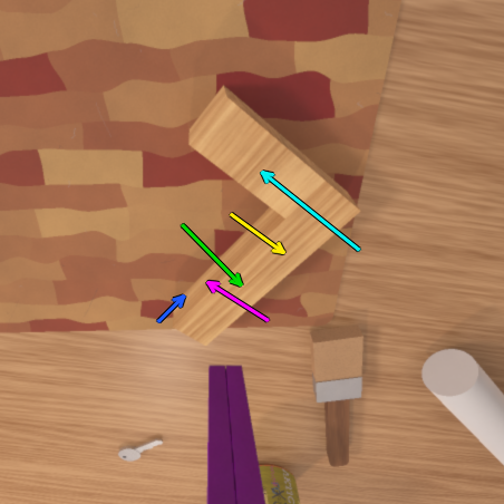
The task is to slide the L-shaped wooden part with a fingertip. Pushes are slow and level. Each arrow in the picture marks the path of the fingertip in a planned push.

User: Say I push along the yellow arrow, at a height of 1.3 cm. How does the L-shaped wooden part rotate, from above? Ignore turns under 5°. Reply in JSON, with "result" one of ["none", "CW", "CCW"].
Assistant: {"result": "none"}
